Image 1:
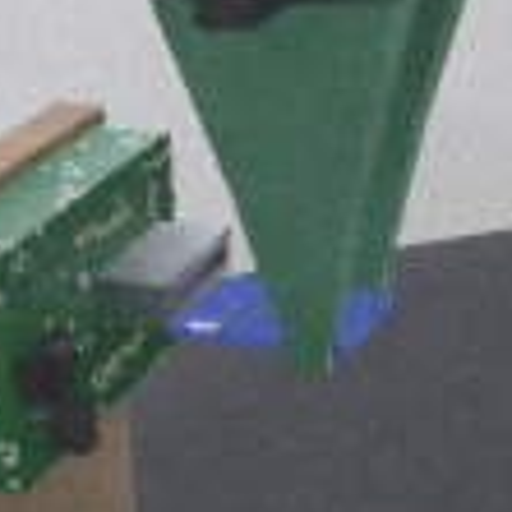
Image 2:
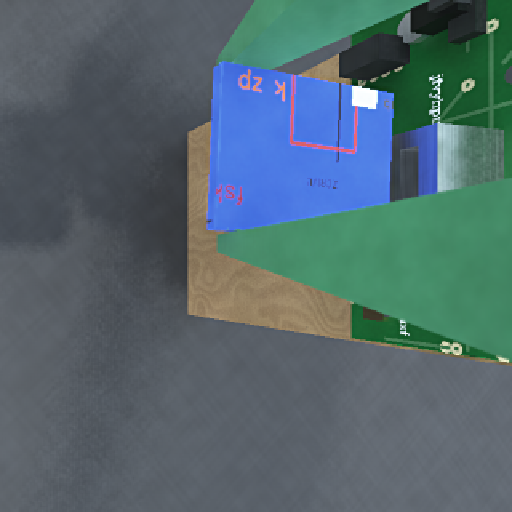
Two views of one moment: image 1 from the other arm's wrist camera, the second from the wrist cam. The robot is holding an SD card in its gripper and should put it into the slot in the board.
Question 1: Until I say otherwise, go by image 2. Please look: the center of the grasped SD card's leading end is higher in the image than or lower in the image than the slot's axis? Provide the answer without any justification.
higher
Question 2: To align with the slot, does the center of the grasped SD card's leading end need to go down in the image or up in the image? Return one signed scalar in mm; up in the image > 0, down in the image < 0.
-8.5
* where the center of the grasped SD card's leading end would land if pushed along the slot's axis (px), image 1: (180, 303)
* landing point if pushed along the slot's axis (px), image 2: (400, 170)
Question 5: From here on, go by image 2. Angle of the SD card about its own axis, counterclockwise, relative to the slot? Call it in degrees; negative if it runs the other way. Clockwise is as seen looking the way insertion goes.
0
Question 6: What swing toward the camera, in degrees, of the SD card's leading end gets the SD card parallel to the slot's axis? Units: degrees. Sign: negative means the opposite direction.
0
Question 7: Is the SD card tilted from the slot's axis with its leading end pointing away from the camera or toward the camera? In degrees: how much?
0°
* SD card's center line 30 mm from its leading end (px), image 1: (358, 323)
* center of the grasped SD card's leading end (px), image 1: (197, 304)
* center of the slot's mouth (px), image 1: (199, 276)
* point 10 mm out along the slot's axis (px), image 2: (359, 223)
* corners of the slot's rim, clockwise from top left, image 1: (172, 294), (225, 245), (225, 260), (173, 310)
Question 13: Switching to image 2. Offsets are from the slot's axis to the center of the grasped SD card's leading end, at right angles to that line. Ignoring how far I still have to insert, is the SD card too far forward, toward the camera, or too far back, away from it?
It's too far back.
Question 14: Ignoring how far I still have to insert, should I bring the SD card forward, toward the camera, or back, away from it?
I should bring it forward.
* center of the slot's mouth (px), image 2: (409, 224)
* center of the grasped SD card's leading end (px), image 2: (384, 169)
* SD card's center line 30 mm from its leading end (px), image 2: (225, 148)
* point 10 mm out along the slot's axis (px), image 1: (252, 282)
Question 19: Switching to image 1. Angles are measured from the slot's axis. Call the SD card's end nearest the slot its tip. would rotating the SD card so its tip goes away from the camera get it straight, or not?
no
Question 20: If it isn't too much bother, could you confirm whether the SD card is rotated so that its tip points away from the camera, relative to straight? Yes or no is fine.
Yes
